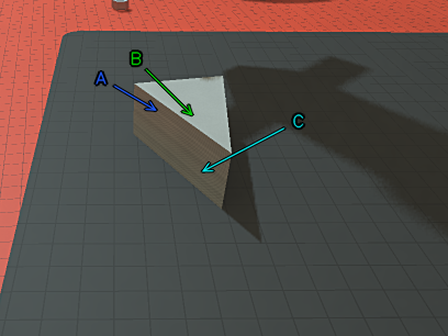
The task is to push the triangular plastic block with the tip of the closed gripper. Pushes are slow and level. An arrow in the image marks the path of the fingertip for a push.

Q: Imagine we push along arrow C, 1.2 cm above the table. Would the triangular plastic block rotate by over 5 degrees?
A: Yes
